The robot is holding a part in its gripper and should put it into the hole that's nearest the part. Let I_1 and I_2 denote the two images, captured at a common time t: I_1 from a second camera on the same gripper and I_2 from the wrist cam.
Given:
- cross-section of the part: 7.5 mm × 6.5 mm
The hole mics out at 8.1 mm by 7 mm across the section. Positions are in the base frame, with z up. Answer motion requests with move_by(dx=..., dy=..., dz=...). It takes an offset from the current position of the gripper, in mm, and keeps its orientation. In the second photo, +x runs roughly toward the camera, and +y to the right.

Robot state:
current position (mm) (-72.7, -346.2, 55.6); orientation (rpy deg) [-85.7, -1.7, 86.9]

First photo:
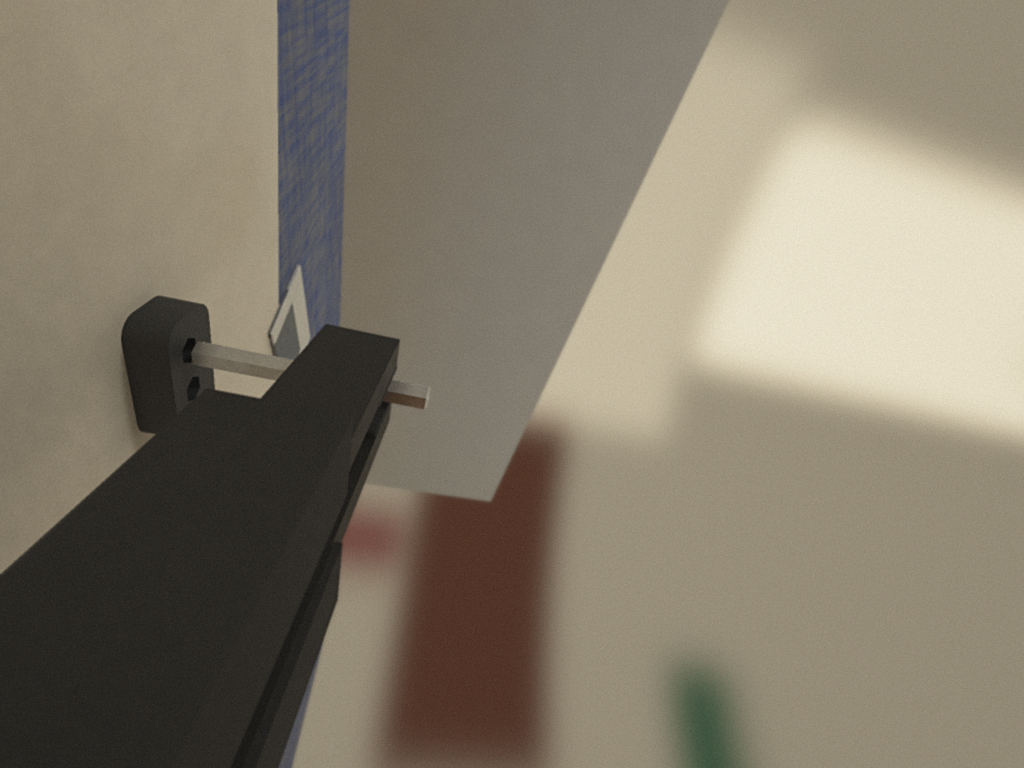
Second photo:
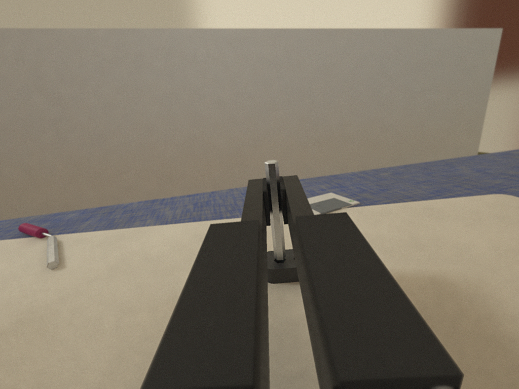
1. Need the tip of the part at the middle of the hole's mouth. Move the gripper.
move_by(dx=-0.1, dy=-0.2, dz=-2.0)
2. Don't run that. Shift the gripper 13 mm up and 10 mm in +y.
move_by(dx=0.0, dy=10.0, dz=13.0)
